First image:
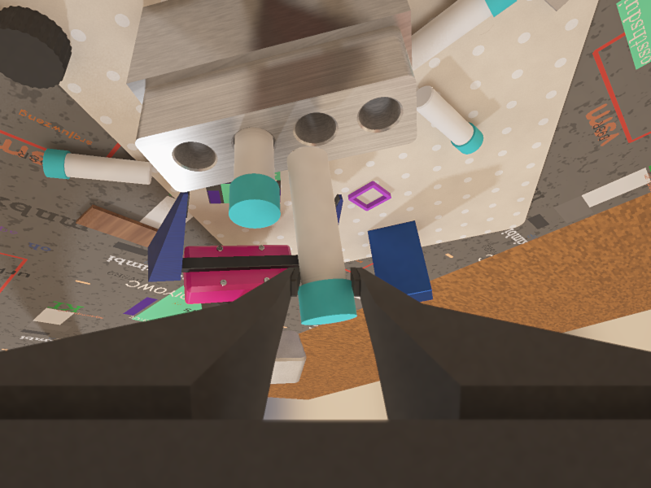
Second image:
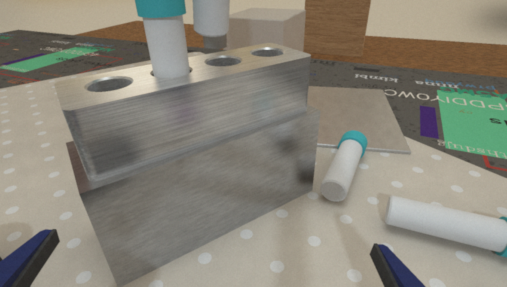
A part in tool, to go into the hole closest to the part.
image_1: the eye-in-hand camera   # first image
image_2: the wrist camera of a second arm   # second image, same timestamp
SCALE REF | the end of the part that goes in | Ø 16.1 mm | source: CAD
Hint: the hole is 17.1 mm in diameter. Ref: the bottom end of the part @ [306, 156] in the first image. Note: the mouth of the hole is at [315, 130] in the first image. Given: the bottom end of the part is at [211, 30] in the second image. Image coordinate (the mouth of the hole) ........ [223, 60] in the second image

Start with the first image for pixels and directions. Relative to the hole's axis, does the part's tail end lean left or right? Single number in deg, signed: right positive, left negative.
2

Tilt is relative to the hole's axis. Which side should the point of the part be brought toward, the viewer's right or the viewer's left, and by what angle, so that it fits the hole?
The viewer's right, 2°

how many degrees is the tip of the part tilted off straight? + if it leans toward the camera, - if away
+11°

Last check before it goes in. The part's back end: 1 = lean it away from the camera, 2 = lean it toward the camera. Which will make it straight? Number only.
2

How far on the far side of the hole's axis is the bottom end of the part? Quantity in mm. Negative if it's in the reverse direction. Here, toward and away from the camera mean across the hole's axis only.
-1

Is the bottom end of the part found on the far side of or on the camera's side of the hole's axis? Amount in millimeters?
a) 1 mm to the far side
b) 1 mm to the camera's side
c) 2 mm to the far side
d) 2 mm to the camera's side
b

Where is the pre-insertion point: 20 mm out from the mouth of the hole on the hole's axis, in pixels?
[320, 167]

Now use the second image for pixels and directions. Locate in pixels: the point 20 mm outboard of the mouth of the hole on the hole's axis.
[220, 17]

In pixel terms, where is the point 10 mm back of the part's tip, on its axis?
[211, 8]

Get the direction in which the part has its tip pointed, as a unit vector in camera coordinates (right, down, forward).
[-0.09, 0.76, 0.65]

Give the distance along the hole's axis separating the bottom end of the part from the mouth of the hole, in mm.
14 mm

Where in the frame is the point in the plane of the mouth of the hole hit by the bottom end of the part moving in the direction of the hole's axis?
[213, 61]

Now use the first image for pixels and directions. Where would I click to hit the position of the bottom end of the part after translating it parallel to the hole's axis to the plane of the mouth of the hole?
[304, 129]
